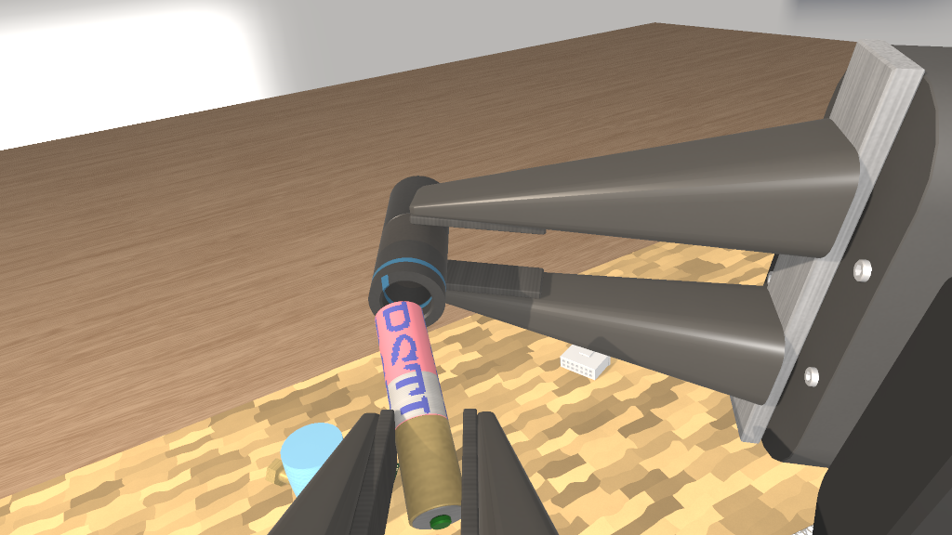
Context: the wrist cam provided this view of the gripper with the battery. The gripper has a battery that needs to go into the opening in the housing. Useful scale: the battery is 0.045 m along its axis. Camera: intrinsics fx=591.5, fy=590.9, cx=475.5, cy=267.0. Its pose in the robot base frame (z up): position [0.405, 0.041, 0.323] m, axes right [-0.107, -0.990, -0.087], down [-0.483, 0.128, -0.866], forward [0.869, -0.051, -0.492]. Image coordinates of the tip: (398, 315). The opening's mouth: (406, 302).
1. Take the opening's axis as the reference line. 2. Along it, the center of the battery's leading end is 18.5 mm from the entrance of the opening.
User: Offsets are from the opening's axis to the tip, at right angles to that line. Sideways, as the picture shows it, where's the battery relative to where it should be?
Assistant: Too far left

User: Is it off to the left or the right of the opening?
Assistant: left

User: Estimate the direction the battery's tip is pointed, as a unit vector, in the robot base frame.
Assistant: [0.93, 0.11, 0.34]

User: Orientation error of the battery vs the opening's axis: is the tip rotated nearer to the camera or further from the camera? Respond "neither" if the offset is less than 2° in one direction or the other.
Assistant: Nearer

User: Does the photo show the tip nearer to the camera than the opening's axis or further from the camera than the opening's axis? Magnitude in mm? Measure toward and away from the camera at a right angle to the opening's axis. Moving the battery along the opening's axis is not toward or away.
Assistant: Nearer, 11.6 mm

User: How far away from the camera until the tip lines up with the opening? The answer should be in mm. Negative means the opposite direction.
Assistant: 11.6

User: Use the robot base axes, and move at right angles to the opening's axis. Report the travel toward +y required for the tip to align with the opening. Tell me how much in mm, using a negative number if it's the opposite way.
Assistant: 1.4

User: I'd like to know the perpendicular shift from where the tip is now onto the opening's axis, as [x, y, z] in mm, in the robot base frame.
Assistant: [1.5, 1.4, -11.5]

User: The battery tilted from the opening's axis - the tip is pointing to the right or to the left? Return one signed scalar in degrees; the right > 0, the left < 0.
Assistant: -15

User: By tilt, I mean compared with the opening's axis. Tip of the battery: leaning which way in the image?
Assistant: Left

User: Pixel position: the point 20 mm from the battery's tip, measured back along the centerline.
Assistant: (415, 395)

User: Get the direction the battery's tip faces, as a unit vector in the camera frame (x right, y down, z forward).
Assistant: [-0.24, -0.73, 0.63]

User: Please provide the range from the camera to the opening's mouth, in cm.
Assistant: 15.2 cm

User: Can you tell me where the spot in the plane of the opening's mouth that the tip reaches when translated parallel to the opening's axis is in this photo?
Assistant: (406, 265)

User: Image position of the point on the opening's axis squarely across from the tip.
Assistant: (400, 353)

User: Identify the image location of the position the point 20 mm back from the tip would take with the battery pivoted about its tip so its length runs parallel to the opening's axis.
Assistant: (388, 384)
